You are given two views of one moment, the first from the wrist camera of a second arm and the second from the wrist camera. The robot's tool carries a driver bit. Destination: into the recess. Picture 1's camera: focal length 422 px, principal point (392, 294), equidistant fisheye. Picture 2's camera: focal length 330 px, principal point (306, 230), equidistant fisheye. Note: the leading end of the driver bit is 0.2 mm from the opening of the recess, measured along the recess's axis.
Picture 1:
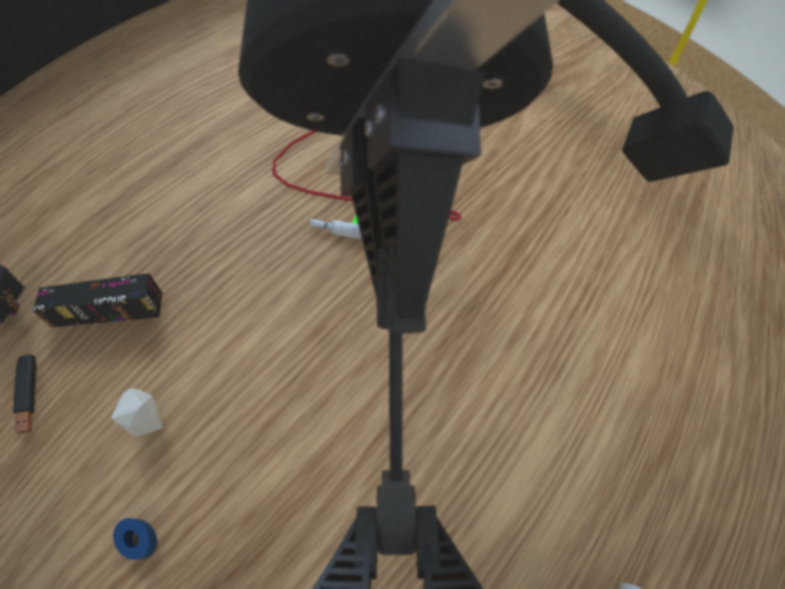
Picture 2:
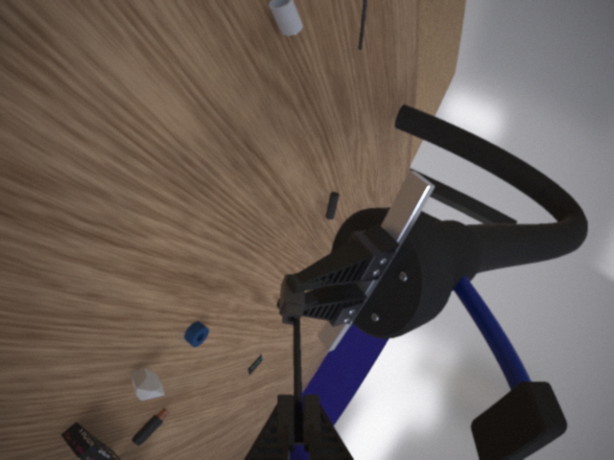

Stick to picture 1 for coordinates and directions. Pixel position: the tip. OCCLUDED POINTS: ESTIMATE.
(396, 478)
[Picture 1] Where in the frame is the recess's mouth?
(395, 475)
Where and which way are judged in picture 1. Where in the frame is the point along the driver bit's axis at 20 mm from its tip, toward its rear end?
(396, 409)
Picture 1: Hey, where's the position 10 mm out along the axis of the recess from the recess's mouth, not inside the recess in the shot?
(395, 442)
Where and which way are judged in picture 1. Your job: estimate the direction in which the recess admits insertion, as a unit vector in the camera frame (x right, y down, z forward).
[0.02, 1.00, 0.04]
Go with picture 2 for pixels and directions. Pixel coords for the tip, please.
(296, 320)
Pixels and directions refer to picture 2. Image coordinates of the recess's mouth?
(291, 319)
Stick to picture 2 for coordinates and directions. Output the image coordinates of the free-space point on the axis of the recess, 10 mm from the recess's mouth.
(291, 336)
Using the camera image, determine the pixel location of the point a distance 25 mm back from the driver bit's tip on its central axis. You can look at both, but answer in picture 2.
(297, 366)
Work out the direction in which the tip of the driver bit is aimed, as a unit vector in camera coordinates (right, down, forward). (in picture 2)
[-0.04, -0.55, 0.83]
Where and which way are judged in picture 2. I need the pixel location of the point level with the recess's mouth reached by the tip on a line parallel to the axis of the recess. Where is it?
(296, 320)
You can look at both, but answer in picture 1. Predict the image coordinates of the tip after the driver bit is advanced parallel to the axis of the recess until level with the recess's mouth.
(396, 479)
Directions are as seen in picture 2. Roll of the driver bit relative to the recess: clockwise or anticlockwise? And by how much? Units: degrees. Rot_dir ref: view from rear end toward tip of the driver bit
Unclear from this view: probably between 7° clockwise and 21° anticlockwise. I'd look again from closer, or from another side.
